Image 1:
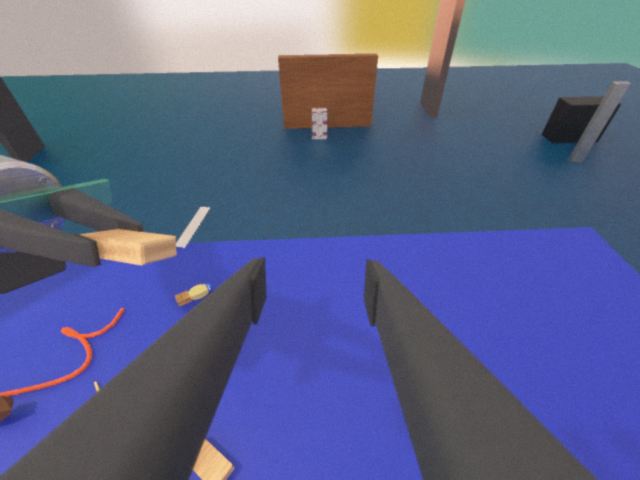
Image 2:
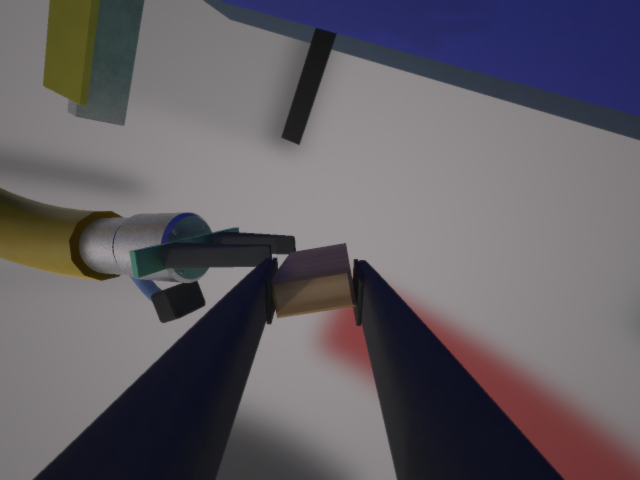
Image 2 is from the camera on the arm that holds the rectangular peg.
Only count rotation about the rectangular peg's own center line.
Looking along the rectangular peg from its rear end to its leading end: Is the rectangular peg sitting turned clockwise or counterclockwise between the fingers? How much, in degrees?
11.3° counterclockwise

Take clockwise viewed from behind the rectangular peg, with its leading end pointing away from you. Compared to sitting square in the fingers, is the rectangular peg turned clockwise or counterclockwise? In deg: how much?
11.3° counterclockwise

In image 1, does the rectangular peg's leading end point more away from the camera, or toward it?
toward
